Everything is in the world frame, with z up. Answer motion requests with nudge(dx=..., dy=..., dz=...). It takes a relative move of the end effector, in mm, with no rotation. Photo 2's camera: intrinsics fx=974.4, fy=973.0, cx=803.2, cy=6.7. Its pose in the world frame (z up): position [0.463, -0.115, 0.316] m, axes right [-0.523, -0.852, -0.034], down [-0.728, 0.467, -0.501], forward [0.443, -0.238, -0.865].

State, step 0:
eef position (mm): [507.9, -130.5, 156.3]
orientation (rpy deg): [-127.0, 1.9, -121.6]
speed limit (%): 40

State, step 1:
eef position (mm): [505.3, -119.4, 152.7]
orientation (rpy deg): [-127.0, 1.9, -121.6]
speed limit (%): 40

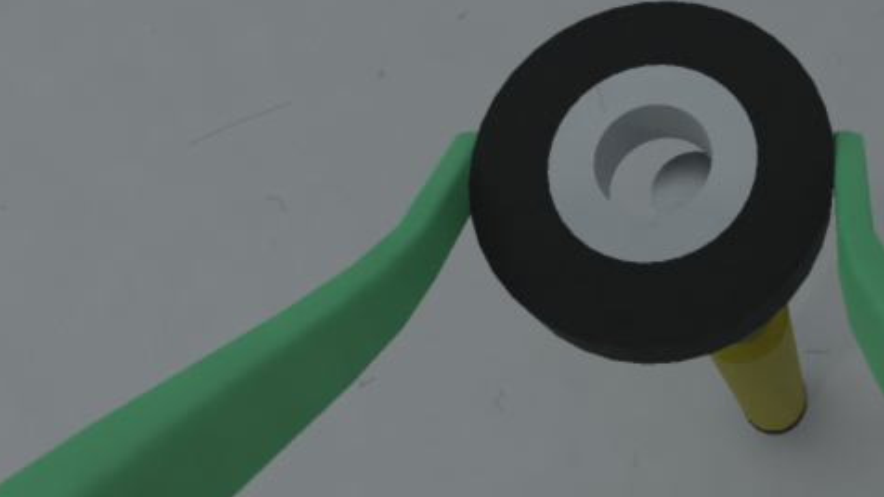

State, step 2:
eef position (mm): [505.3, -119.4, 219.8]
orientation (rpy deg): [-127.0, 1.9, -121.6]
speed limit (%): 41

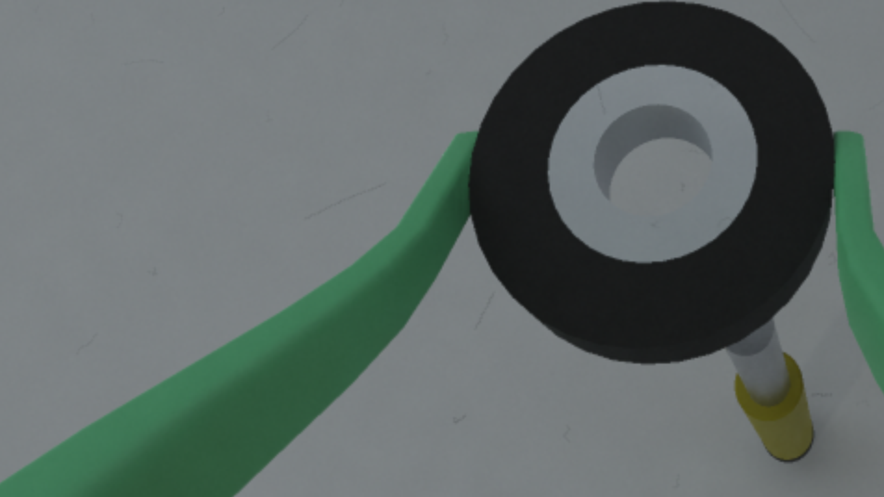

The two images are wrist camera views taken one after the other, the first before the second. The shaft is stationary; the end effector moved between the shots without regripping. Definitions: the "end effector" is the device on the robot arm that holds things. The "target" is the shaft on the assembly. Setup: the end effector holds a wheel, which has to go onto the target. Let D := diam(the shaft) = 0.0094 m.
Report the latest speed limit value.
41%
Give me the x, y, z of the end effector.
[505.3, -119.4, 219.8]
